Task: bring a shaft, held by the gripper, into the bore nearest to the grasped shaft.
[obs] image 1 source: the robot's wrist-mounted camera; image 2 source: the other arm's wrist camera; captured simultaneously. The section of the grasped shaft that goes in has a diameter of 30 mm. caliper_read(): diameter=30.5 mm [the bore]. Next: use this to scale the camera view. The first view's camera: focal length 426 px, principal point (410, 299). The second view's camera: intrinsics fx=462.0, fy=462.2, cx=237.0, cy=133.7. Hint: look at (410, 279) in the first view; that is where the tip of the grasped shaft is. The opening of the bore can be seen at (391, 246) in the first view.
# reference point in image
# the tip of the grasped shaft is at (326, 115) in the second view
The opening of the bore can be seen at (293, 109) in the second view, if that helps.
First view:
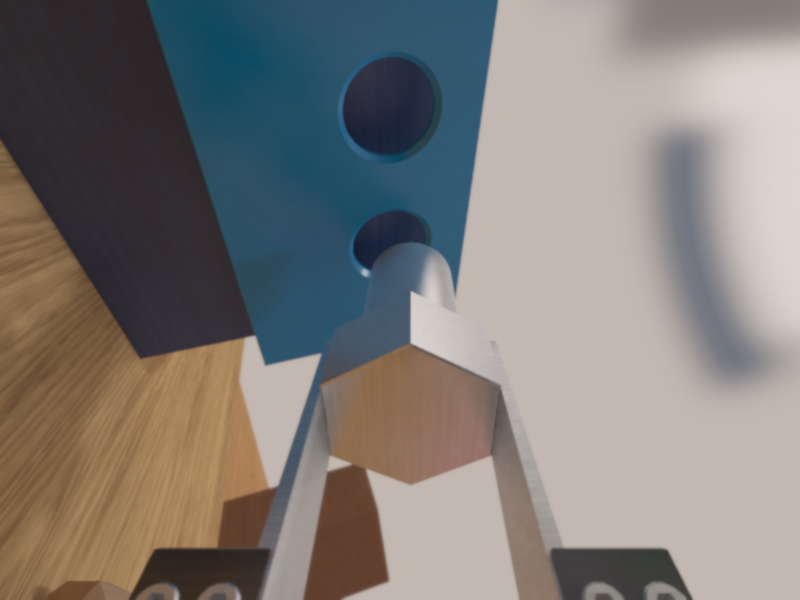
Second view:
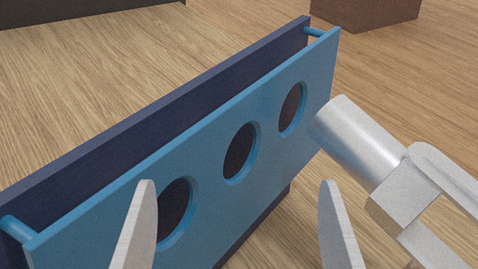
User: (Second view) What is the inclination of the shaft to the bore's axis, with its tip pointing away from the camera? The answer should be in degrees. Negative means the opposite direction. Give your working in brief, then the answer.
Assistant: If it were straight, the shaft would be seen about 73° from end-on
It's seen about 73° from end-on
Its tail end leans 73 - 73 = 0°
Final answer: 0

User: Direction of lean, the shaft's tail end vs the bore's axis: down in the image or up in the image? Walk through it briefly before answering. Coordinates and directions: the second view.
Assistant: Tip at (326, 115)
50 mm back along its center line: (396, 178)
If it were straight, that would be at (417, 146)
The difference has a component of 37.3 px down in the image
At about 1.98 px/mm, that's 37.3 / 1.98 = 18.8 mm
Its tail end leans asin(18.8 / 50) = 22° that way, so its tip points up in the image
Final answer: down

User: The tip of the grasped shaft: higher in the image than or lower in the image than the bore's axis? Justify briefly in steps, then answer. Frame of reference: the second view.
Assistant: Tip at (326, 115), bore at (293, 109)
Gap along the axis ≈ 19.0 mm
Pushed straight in, it lands at (295, 104)
Its miss has a component of 5.2 px up in the image
Scale that way ≈ 1.76 px/mm
Offset = 5.2 / 1.76 = 3.0 mm
Final answer: higher

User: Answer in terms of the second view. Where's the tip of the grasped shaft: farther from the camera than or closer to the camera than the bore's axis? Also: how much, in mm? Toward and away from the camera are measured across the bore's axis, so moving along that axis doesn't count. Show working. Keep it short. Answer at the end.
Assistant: The second view: tip at (326, 115), bore at (293, 109)
The first view: tip at (410, 279), bore at (391, 246)
Let g be the gap along the axis, d the offset away from the second view's camera, and s the offset downward in the second view
s ≈ -2.9 mm
In the second view it looks 18.0 mm out along the axis: 0.93 g + 0.36 d = 18.0
In the first view it looks 1.1 mm across the axis (right is positive): -0.81 d - 0.59 s = 1.1
Solving: g = 19.1 mm, d = 0.8 mm
Final answer: 0.8 mm farther
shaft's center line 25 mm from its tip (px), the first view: (410, 316)
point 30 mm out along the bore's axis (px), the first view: (415, 295)
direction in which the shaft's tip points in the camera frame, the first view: [0.00, -0.51, 0.86]
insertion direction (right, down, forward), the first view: [-0.31, -0.66, 0.68]
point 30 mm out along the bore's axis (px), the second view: (342, 126)
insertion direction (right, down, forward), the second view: [-0.83, -0.33, 0.45]
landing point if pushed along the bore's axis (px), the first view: (396, 250)
